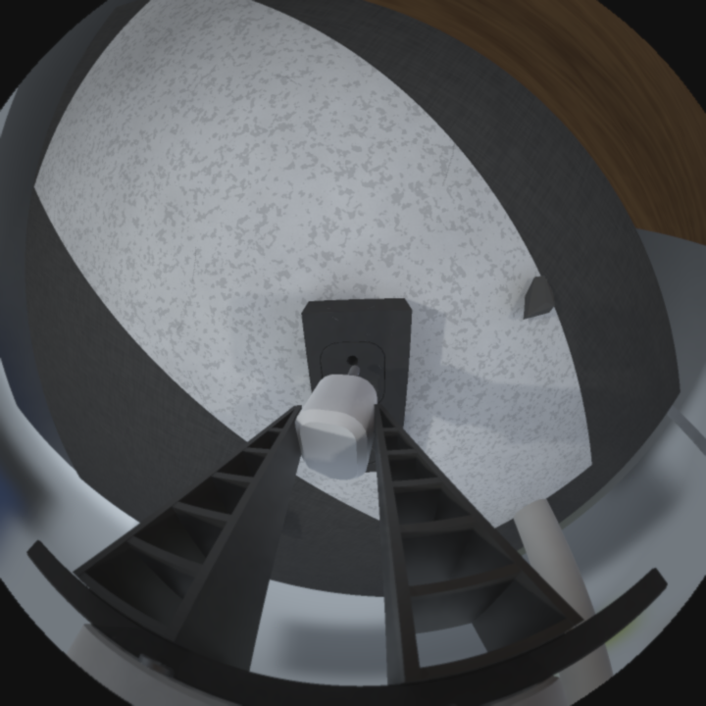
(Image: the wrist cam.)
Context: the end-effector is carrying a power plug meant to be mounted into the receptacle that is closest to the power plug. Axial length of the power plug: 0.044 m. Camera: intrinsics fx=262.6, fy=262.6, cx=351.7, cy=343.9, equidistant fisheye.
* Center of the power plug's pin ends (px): (356, 387)
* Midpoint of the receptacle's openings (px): (353, 377)
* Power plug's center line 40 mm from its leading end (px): (332, 445)
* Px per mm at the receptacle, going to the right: 2.0
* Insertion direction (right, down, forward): [0.02, -0.43, 0.90]
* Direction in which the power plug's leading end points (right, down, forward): [0.22, -0.37, 0.90]
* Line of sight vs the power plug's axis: 34°
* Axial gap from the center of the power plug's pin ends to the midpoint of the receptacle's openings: 8 mm
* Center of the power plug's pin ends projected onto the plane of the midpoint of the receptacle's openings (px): (356, 378)
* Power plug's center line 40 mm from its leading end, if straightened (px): (355, 451)
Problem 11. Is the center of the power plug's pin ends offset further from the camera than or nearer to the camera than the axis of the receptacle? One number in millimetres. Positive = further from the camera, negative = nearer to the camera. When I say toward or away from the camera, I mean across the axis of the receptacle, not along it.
0
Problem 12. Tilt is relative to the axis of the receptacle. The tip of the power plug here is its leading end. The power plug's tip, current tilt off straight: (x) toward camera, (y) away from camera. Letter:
y
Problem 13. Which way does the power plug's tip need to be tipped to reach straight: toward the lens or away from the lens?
Toward the lens, by 2°.
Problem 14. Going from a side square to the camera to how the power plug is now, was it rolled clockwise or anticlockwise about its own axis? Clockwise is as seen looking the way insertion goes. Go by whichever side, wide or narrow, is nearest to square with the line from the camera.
Anticlockwise
